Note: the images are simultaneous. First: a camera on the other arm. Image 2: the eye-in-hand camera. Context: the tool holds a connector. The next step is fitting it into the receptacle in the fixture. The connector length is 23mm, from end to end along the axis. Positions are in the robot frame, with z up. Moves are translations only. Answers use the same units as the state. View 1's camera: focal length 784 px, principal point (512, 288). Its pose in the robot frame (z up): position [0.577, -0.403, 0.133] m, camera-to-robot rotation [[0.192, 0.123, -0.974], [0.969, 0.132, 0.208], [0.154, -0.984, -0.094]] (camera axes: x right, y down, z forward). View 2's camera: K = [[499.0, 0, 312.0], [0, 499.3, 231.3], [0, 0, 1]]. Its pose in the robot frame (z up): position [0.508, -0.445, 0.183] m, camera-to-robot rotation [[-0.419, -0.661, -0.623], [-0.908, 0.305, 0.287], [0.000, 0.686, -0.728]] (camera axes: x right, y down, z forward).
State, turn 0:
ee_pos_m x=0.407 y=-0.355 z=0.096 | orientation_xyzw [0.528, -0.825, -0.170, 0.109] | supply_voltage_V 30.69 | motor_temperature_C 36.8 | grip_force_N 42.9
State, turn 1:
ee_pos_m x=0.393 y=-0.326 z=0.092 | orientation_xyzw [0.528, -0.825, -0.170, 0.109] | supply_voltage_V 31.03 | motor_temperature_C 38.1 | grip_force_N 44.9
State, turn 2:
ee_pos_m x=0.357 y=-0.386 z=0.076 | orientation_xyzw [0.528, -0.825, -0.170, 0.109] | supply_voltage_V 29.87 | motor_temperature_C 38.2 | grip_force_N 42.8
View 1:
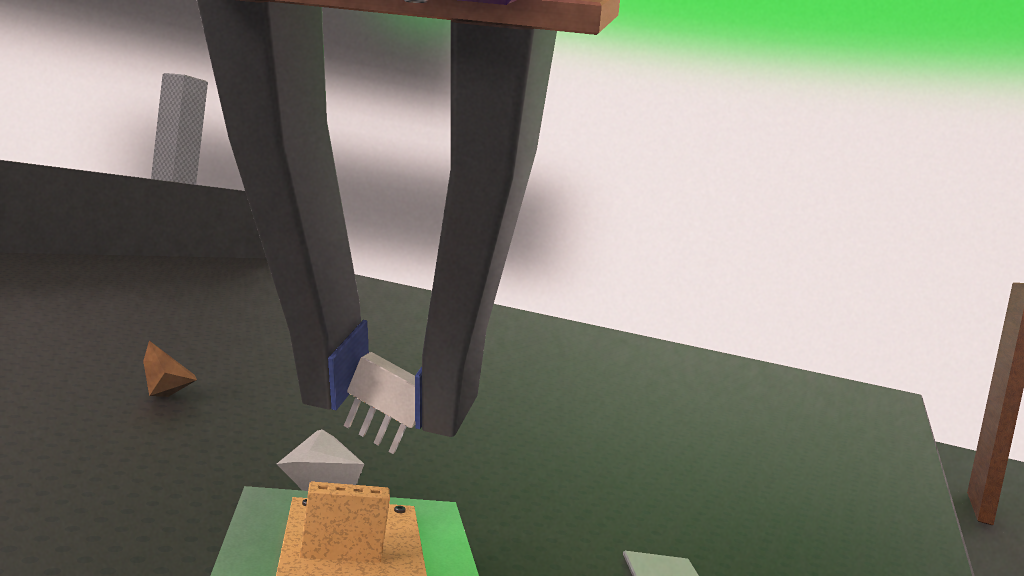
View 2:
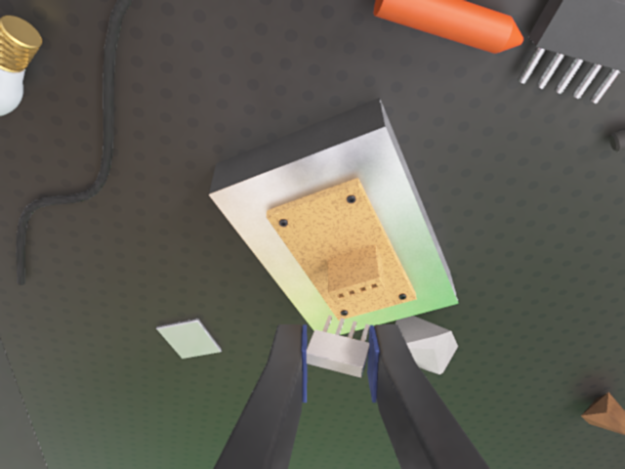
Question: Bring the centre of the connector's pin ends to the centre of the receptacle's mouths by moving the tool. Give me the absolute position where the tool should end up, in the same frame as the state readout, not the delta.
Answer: x=0.354 y=-0.389 z=0.059
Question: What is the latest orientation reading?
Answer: [0.528, -0.825, -0.170, 0.109]
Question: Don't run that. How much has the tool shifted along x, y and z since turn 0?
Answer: x=-0.050 y=-0.031 z=-0.020
